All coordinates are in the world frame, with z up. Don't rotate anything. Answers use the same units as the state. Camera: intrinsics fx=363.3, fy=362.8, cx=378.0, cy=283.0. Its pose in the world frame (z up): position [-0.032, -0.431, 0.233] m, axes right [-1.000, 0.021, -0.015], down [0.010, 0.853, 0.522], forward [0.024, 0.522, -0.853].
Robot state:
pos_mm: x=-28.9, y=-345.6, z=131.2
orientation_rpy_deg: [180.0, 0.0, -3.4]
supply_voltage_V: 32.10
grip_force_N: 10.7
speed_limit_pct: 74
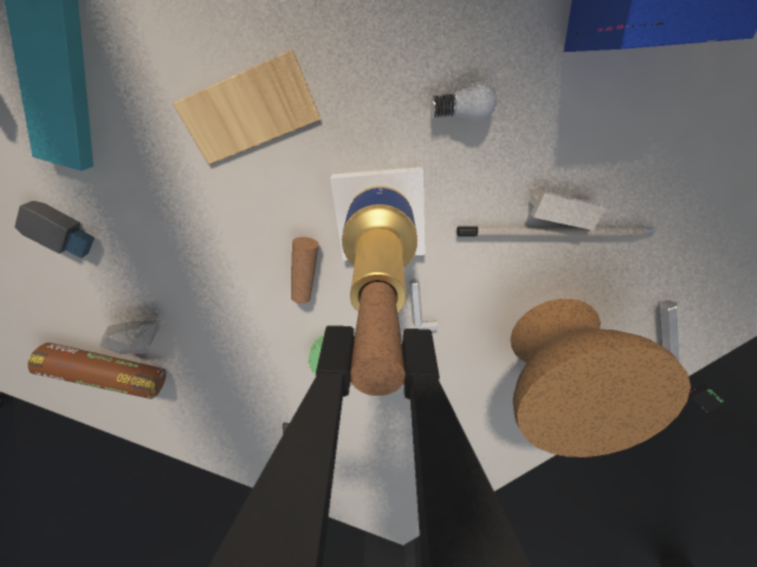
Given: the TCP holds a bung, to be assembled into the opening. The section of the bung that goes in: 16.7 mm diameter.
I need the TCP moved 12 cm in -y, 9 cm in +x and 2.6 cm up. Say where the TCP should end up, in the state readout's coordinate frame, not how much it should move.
x=61.1, y=-465.6, z=157.2
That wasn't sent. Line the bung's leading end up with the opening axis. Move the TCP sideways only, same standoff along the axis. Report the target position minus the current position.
x=0.1, y=1.6, z=0.0
